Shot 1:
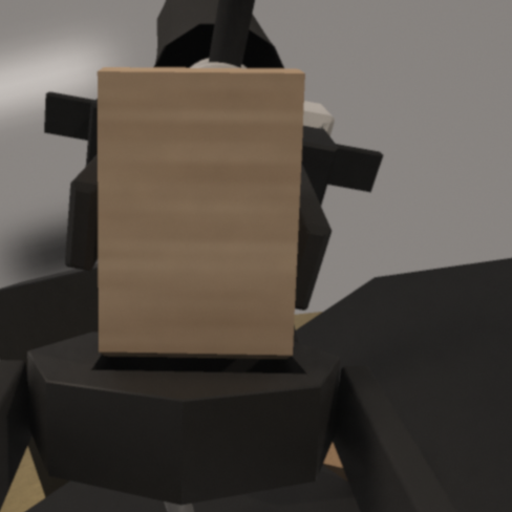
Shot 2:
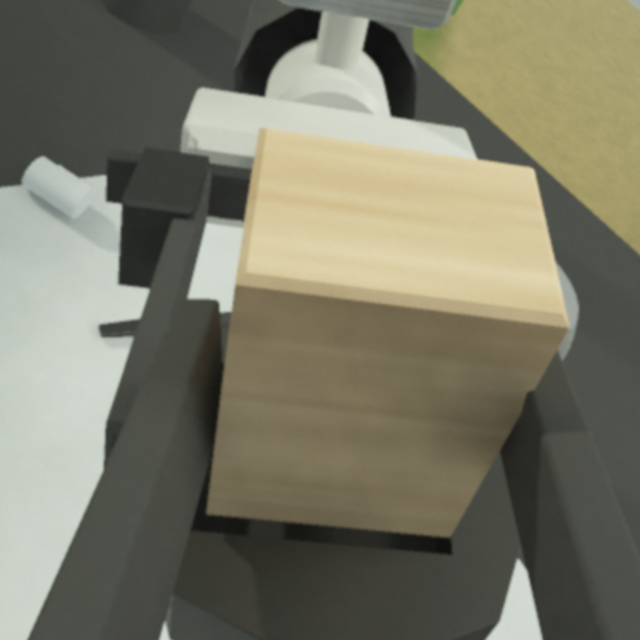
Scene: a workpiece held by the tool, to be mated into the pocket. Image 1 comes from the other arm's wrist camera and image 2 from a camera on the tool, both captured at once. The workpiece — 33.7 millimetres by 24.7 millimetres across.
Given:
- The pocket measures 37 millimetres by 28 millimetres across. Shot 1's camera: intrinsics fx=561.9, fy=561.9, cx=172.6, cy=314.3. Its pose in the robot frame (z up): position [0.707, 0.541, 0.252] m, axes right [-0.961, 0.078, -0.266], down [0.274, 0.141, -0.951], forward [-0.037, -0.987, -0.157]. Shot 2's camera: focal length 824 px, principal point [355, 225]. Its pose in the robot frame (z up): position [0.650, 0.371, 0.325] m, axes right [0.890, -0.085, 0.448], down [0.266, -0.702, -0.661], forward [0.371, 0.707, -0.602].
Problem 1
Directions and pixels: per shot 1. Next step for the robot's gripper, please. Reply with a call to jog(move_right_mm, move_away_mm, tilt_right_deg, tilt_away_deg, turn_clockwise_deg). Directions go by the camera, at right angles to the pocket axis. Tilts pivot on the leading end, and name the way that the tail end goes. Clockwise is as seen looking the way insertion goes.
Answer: jog(0.6, -0.4, 0, 0, 0)
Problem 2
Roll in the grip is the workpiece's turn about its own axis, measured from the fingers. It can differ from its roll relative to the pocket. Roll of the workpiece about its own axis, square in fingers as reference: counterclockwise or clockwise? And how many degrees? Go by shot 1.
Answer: Counterclockwise, 1°
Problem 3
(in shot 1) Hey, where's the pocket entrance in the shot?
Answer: [196, 354]
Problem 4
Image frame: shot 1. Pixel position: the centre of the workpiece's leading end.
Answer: [193, 344]
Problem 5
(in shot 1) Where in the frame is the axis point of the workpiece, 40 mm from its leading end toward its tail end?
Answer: [198, 133]
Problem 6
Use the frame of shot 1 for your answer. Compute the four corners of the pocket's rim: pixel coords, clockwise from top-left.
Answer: [111, 339], [279, 342], [307, 374], [90, 370]
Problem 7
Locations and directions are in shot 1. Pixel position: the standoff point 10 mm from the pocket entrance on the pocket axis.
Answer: [197, 303]
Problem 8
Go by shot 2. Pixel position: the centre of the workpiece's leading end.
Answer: [332, 449]
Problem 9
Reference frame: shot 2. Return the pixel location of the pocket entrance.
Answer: [326, 452]
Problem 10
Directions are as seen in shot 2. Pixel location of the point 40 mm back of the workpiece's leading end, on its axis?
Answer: [388, 266]
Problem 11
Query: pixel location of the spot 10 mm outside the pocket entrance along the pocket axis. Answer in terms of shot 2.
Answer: [337, 415]
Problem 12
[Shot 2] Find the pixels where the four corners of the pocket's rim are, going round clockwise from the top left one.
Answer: [214, 362], [439, 389], [452, 555], [187, 530]
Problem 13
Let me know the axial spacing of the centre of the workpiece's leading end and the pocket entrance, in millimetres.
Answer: 1.8 mm
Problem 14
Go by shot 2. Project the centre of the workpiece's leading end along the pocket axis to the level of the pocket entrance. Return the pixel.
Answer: [330, 455]
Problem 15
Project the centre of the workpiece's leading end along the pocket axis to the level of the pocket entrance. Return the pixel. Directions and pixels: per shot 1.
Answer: [193, 353]
